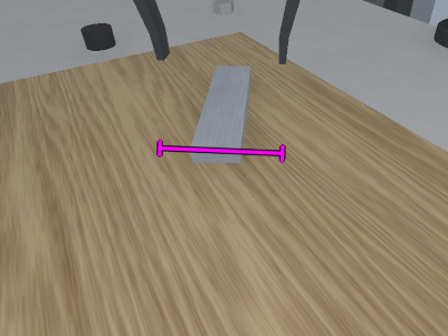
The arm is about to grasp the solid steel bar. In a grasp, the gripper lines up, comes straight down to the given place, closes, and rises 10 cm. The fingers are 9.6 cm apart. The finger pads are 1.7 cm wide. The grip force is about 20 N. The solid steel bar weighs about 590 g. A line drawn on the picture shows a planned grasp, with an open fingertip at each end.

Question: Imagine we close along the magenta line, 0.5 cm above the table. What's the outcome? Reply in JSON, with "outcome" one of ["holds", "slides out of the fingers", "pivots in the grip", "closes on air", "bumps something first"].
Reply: {"outcome": "pivots in the grip"}
